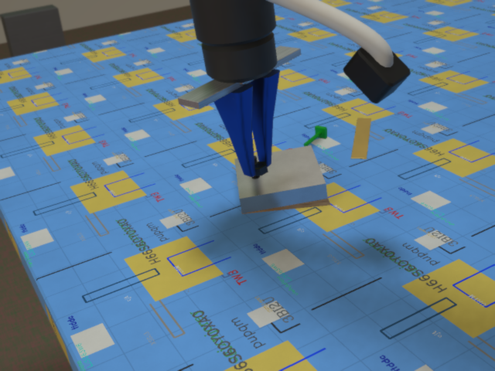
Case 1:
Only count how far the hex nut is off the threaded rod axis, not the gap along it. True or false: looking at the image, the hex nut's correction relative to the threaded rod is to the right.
False
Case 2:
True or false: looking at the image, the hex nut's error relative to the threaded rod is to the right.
True
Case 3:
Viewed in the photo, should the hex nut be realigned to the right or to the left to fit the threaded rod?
Left
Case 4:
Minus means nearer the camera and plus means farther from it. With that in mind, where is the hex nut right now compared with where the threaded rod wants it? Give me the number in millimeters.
-42 mm
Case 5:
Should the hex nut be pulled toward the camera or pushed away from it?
pushed
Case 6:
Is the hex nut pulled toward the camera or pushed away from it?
pulled
